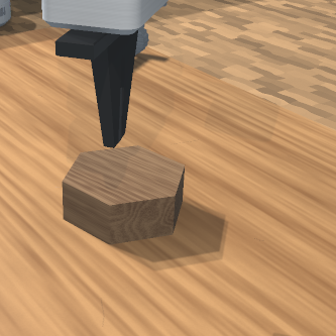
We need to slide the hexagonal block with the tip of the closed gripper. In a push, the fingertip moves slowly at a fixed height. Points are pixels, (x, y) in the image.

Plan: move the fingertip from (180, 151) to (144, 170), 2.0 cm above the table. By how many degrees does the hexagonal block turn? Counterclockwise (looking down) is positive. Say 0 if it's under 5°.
0
